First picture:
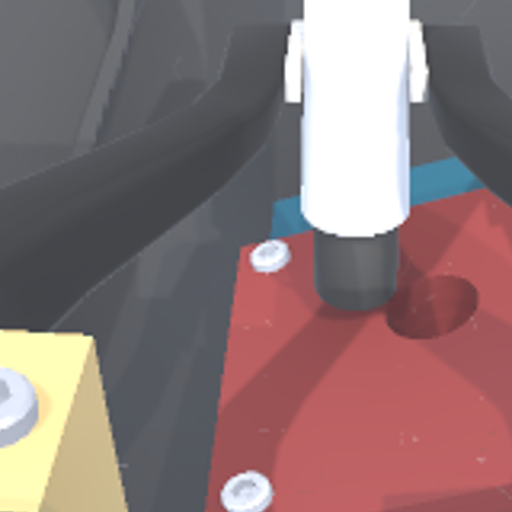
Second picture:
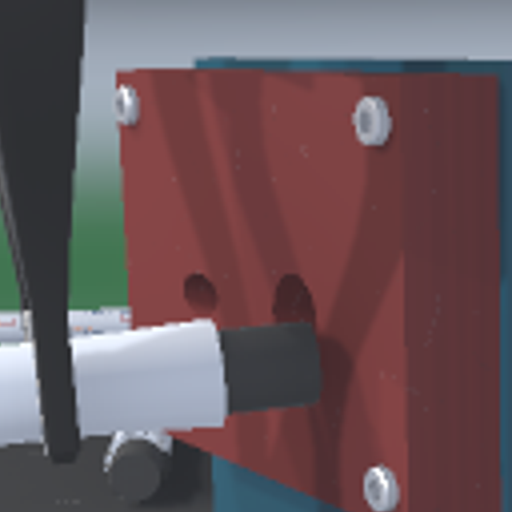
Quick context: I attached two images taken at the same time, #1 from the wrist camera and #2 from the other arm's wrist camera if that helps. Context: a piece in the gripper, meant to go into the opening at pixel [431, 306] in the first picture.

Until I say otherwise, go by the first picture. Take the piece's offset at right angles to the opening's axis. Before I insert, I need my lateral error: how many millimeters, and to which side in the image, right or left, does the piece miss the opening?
8.8 mm, left
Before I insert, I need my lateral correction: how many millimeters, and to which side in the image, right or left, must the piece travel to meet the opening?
8.8 mm, right
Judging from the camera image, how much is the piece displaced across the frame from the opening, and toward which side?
8.8 mm toward the left
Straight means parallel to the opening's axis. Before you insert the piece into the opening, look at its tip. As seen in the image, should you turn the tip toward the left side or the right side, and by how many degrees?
The right side, 17 degrees
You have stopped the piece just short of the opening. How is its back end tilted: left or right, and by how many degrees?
Right, 17°
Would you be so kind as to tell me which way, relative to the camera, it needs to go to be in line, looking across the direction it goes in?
Toward the camera
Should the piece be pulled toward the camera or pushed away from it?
pulled
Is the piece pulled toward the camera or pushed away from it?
pushed
